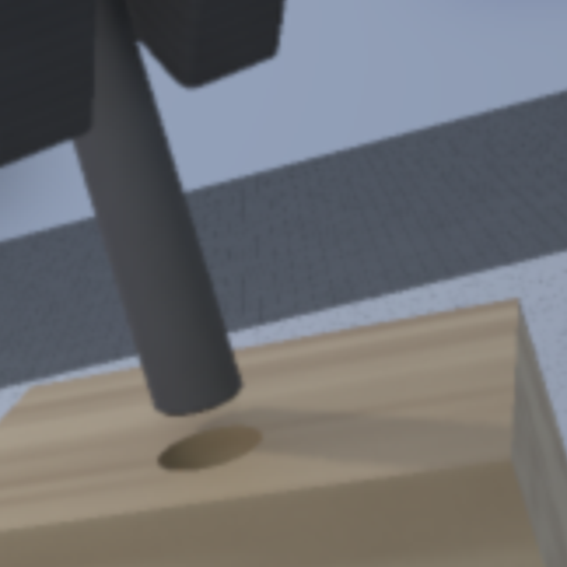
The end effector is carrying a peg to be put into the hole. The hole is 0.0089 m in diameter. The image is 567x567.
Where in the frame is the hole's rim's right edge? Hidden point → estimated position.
(262, 433)

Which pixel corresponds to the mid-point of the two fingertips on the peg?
(77, 37)

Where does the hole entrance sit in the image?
(209, 448)

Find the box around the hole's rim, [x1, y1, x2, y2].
[157, 425, 262, 471]

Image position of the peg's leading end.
(199, 399)

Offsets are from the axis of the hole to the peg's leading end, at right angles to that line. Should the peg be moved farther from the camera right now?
No

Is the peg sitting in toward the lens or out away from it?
out

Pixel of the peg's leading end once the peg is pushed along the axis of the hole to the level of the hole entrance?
(206, 423)

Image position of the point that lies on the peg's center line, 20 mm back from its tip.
(131, 178)

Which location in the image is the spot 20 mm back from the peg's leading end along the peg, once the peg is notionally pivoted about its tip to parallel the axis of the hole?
(131, 178)

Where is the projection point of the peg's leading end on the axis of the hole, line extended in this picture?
(201, 422)
